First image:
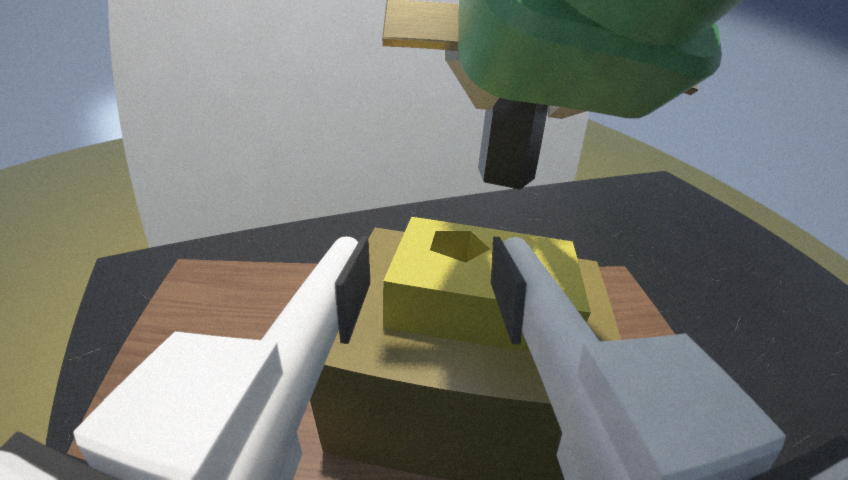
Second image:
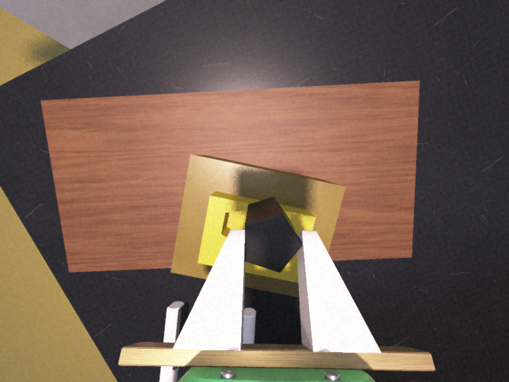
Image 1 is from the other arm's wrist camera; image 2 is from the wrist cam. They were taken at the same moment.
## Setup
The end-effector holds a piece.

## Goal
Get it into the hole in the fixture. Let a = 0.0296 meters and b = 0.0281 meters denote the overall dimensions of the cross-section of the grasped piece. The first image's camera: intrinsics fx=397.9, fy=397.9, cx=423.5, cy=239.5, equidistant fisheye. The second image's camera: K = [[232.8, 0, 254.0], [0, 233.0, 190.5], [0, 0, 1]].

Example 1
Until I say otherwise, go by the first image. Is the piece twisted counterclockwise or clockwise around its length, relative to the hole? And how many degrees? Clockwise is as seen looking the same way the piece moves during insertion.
Counterclockwise, 11°
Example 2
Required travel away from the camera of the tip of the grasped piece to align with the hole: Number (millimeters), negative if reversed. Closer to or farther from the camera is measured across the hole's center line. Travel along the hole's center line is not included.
-20.0
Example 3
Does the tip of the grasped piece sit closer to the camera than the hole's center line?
No
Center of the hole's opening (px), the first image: (458, 244)
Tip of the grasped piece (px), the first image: (505, 177)
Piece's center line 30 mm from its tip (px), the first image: (514, 119)
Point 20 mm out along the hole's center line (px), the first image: (463, 207)
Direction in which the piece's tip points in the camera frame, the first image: [-0.07, 0.85, 0.52]
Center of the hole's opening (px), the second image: (238, 226)
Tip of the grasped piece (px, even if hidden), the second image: (266, 217)
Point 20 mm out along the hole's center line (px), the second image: (236, 234)
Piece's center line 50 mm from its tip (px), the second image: (271, 243)
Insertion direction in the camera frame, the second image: [0.00, -0.13, 0.99]
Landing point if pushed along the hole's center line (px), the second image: (264, 208)
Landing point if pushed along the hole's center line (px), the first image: (495, 230)
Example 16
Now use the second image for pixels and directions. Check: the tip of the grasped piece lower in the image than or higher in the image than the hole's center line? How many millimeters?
Higher, 15.5 mm
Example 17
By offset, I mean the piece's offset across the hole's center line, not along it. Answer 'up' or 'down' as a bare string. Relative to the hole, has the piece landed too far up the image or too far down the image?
up
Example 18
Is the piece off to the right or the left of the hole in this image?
The right
